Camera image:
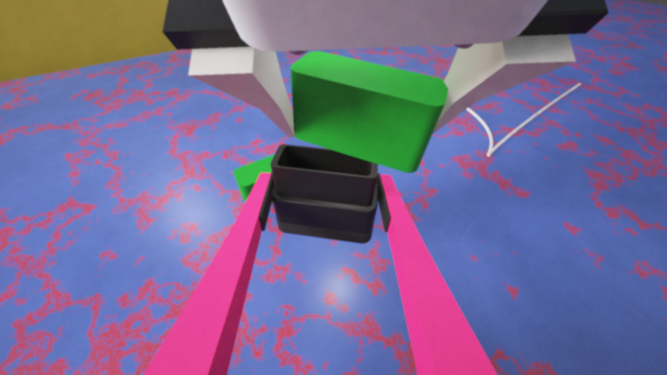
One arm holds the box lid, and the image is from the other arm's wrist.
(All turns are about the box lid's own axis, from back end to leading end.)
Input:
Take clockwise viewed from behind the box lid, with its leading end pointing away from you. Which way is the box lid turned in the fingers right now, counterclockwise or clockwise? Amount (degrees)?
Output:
clockwise, 22°
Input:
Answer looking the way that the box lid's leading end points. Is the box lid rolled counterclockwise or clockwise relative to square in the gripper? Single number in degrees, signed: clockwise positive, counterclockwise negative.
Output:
22
